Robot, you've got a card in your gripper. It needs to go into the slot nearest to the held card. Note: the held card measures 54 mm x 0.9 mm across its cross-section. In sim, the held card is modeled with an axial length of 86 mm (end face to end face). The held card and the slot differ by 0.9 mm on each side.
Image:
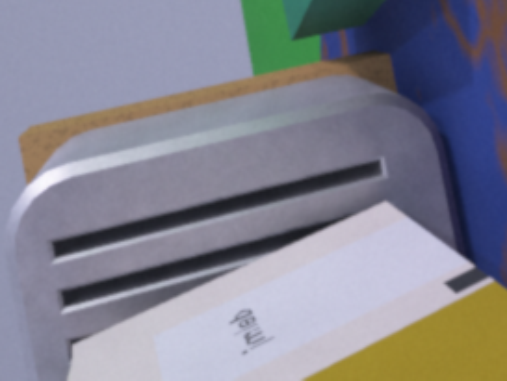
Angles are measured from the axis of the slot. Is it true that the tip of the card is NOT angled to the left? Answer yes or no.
no
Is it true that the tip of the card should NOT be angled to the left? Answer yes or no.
yes
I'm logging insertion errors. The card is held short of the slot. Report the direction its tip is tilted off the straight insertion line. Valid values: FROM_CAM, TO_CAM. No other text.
TO_CAM
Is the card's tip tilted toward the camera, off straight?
Yes.
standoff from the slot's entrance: 4.7 mm
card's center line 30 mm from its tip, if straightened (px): [255, 343]
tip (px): [238, 270]
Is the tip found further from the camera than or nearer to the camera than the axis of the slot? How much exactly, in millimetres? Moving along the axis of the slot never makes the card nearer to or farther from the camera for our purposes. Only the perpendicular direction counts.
further, 1.3 mm
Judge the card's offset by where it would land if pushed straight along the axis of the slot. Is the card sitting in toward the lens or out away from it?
out
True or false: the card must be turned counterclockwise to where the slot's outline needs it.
False
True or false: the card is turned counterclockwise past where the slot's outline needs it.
True
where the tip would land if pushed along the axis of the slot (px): [236, 262]
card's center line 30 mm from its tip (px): [280, 346]
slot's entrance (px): [233, 255]
